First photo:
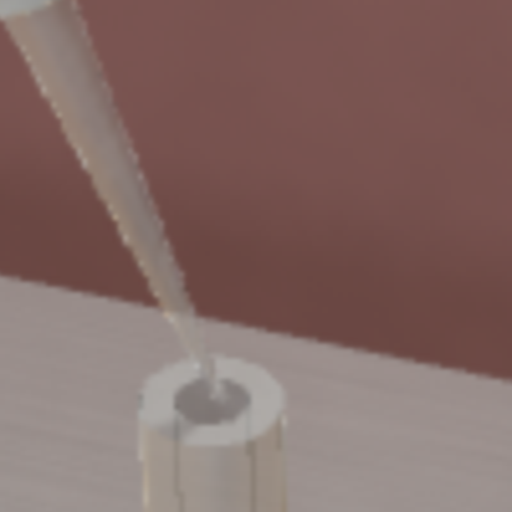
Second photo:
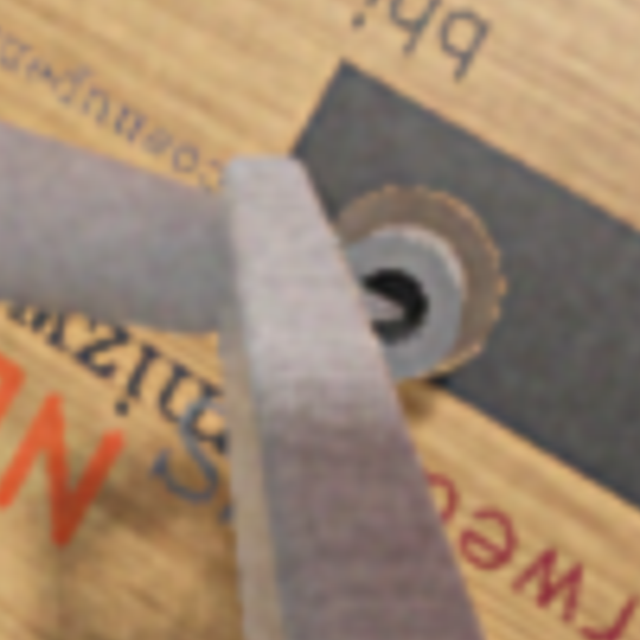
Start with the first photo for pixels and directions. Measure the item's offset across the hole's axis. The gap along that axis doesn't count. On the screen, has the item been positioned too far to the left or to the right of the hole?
It has been positioned too far to the right.
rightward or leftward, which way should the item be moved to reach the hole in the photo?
leftward
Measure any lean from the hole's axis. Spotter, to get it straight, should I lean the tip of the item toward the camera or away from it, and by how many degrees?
Toward the camera, 2°
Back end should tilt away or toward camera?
away
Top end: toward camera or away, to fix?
away
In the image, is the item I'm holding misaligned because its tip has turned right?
Yes
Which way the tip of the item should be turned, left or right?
It should be turned to the left.
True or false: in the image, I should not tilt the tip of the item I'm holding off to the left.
False
